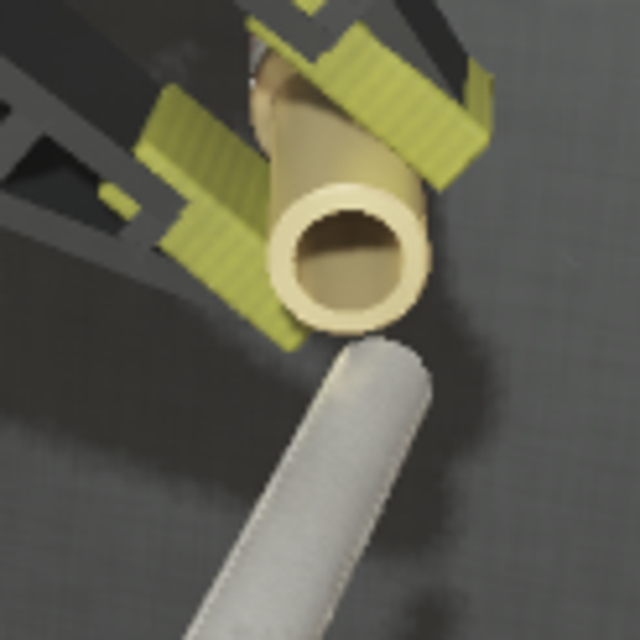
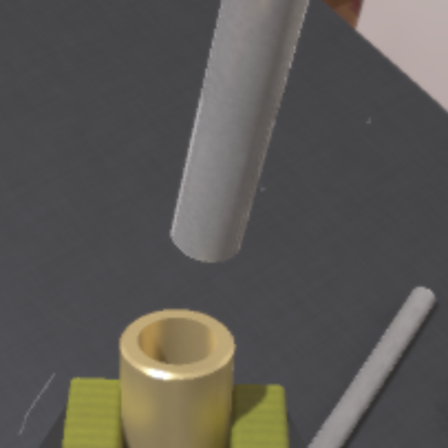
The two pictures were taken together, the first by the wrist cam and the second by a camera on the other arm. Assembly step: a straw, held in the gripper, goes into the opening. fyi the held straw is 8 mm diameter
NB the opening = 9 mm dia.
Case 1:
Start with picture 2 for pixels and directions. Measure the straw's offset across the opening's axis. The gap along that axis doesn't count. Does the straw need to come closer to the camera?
Yes.

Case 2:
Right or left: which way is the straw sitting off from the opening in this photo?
right

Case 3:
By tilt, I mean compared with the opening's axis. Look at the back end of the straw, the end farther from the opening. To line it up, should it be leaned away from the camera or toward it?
Away

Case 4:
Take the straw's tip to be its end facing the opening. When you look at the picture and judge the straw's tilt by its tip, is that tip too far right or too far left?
The tip is too far left.

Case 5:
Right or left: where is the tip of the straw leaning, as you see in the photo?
left

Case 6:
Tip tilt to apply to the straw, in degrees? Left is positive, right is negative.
-9°
